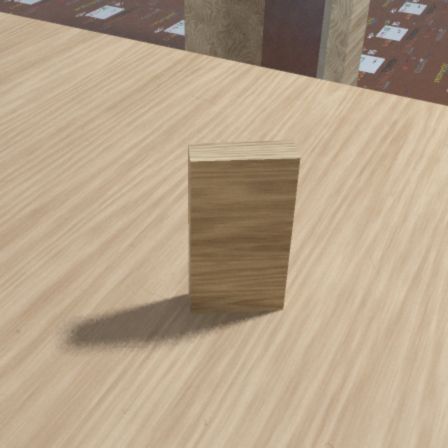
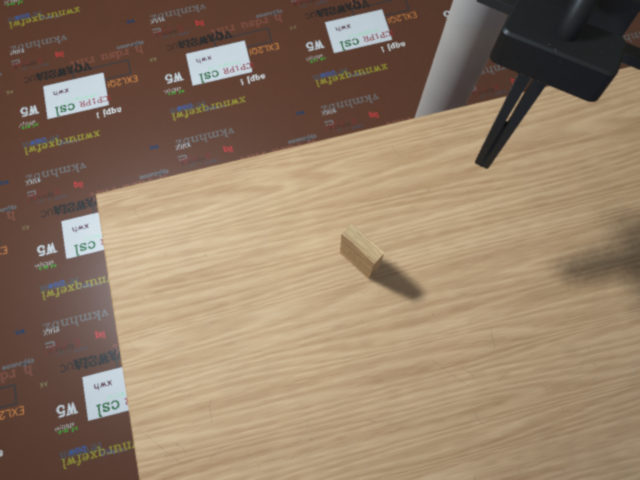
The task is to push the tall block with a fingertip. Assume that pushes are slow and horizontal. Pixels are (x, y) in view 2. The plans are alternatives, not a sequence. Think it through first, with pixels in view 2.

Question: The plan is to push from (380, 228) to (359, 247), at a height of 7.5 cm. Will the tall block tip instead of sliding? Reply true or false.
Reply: Center of mass: (360, 252)
The push is 7.5 cm up, and the edge of the base is 0.8 cm past the center of mass.
Tipping takes table friction over about 0.1, and most tables have more.
Answer: true

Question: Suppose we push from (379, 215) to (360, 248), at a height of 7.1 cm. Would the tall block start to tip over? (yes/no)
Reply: Center of mass: (360, 252)
The push is 7.1 cm up, and the edge of the base is 0.9 cm past the center of mass.
Tipping takes table friction over about 0.1, and most tables have more.
Answer: yes

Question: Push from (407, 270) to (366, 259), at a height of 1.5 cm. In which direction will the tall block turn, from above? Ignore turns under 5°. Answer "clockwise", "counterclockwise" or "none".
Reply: Center of mass: (360, 252)
The line of the push goes through the center of mass.
The fingertip meets that side 61° from head-on, so it slides along it, and the force ends up left of the center of mass.
That turns it clockwise.
Answer: clockwise

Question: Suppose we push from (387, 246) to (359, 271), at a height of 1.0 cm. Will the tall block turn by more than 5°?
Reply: Center of mass: (360, 252)
Looking along the push, its line passes 1.0 cm left of the center of mass.
Pushing on the left turns it clockwise.
Answer: Yes.

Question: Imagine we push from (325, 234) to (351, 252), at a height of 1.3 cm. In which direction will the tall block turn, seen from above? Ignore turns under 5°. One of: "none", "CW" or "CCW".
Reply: Center of mass: (360, 252)
Looking along the push, its line passes 0.1 cm left of the center of mass.
That leaves almost no lever to turn it.
Answer: none
